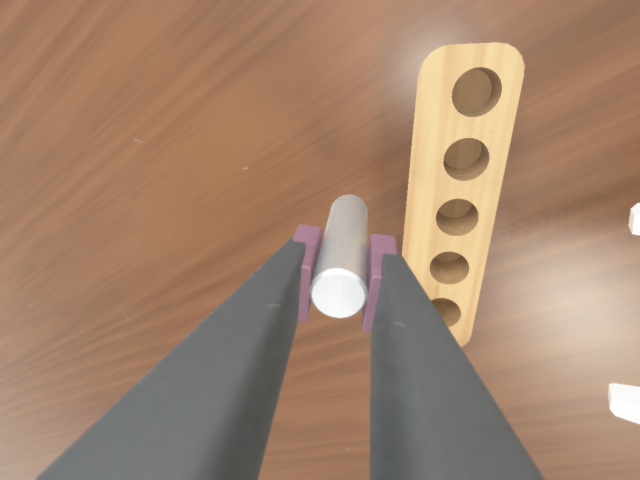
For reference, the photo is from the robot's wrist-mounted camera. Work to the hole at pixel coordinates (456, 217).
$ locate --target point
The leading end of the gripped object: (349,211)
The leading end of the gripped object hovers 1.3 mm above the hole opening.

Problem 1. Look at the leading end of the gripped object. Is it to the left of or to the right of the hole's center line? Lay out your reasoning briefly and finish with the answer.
Tip at (349,211), hole at (456,217)
Gap along the axis ≈ 1.3 mm
Pushed straight in, it lands at (349,210)
Its miss has a component of 106.1 px to the left
Scale that way ≈ 2.49 px/mm
Offset = 106.1 / 2.49 = 42.6 mm
=> Left
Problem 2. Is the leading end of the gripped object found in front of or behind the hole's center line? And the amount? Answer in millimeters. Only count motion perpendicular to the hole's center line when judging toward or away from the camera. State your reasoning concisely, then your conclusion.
Tip at (349,211), hole at (456,217)
Gap along the axis ≈ 1.3 mm
Pushed straight in, it lands at (349,210)
Its miss has a component of 13.0 px away from the viewer
Scale that way ≈ 2.31 px/mm
Offset = 13.0 / 2.31 = 5.6 mm
=> Behind, 5.6 mm
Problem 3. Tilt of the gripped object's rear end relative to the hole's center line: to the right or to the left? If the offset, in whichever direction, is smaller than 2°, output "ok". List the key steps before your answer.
Tip at (349,211)
50 mm back along its center line: (341,271)
If it were straight, that would be at (314,265)
The difference has a component of 26.8 px to the right
At about 3.32 px/mm, that's 26.8 / 3.32 = 8.1 mm
Its rear end leans asin(8.1 / 50) = 9° that way, so its tip points to the left
=> Right
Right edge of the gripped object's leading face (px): (365,213)
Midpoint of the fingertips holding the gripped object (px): (343,254)
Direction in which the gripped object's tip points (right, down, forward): [0.12, -0.43, 0.89]
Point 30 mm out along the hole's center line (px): (463,249)
